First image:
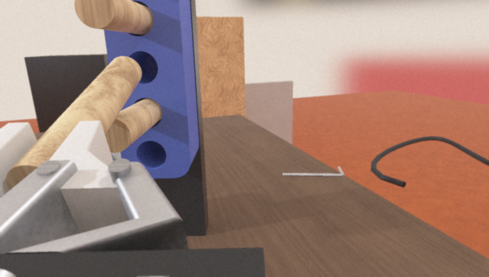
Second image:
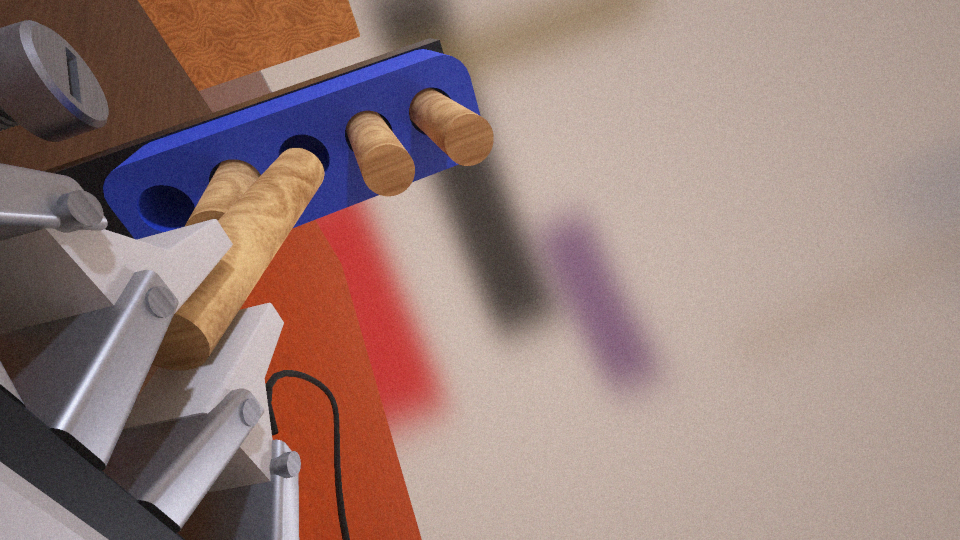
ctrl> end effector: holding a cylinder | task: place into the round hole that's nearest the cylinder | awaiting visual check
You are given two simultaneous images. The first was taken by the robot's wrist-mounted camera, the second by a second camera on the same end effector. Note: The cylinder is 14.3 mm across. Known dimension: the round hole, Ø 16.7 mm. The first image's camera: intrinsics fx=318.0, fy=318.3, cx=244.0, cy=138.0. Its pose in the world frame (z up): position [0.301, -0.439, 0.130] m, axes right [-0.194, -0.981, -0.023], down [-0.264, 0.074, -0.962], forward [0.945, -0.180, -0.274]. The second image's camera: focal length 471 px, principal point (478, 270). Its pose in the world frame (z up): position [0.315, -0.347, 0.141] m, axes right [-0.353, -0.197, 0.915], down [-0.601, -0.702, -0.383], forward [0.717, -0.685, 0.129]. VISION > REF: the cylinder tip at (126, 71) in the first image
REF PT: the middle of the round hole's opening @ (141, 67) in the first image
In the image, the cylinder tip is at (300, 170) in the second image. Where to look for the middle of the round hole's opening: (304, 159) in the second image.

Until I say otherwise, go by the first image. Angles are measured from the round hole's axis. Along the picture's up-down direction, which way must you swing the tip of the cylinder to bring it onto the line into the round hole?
Downward
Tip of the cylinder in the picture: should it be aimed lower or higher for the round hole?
lower
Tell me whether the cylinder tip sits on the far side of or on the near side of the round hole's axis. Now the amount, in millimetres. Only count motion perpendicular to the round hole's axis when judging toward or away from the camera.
Far side, 1.5 mm
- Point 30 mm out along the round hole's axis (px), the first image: (119, 72)
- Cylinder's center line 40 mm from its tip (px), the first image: (92, 113)
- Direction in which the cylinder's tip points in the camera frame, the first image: [-0.01, -0.56, 0.83]
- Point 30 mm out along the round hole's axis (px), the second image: (304, 185)
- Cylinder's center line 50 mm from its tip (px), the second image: (234, 255)
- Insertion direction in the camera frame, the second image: [-0.31, -0.45, 0.84]
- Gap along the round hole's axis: 18.7 mm
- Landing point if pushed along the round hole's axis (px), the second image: (301, 155)
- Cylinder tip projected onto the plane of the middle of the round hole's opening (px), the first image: (139, 68)
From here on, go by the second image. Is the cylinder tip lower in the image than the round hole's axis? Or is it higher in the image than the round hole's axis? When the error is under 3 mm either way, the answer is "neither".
neither
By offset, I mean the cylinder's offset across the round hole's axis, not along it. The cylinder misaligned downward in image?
No
